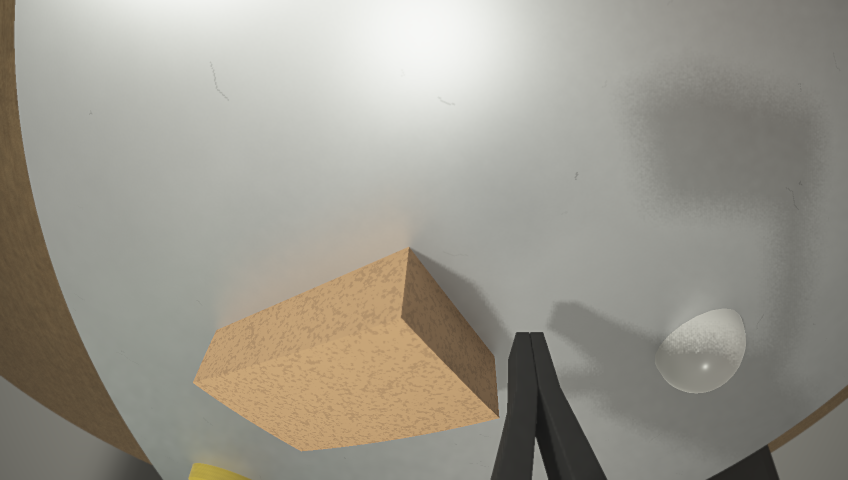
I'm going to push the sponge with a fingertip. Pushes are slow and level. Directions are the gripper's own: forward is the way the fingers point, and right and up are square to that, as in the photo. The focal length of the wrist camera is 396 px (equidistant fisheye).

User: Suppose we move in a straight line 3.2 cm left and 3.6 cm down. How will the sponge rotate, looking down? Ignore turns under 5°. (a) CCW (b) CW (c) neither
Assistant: b
